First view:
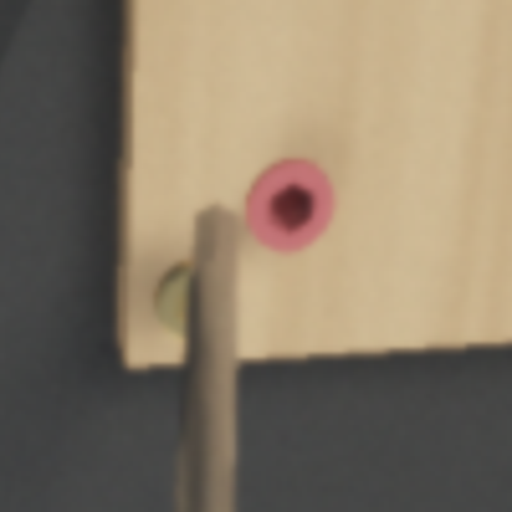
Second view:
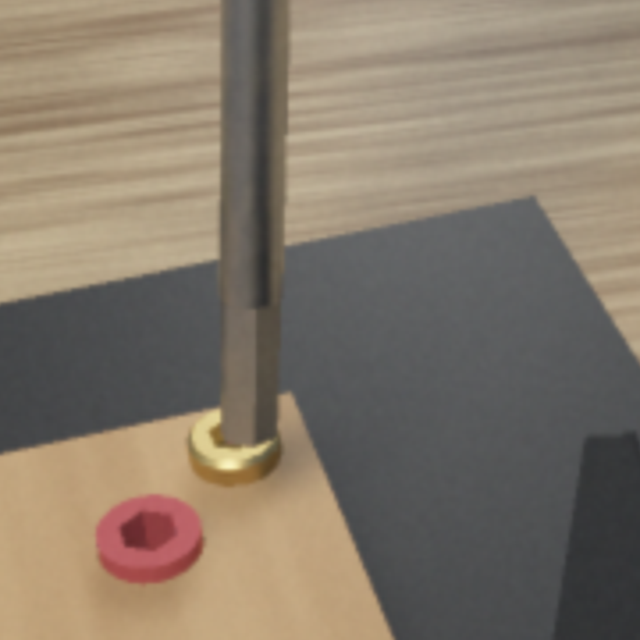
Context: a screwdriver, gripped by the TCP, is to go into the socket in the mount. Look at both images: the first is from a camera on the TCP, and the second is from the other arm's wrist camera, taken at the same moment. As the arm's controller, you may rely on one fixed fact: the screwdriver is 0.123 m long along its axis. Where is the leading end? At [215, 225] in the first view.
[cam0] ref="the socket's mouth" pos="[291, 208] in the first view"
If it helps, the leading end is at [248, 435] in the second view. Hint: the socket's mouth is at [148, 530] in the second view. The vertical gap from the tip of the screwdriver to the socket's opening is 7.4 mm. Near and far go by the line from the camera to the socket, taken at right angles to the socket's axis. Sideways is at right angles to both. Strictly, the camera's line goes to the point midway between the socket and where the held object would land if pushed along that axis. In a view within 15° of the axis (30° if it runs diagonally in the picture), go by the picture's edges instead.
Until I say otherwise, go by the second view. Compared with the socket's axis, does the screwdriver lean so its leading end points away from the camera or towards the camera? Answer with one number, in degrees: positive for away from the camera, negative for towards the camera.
-11
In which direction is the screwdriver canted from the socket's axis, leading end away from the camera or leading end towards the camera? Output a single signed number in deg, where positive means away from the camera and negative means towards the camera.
-11
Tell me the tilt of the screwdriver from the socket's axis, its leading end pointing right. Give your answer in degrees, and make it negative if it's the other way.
-7
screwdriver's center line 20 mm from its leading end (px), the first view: [210, 351]
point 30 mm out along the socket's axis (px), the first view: [357, 326]
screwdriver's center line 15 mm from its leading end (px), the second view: [252, 219]
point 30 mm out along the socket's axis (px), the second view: [86, 147]
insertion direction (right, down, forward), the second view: [0.05, 0.72, 0.69]
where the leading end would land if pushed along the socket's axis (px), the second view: [257, 518]
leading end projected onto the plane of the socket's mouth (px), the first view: [203, 199]
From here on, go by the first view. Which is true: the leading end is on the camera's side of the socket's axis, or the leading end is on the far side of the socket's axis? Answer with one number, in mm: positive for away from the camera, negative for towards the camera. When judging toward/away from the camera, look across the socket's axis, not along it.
-4.6
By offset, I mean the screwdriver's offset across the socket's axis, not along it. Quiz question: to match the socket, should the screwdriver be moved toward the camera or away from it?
Away from it
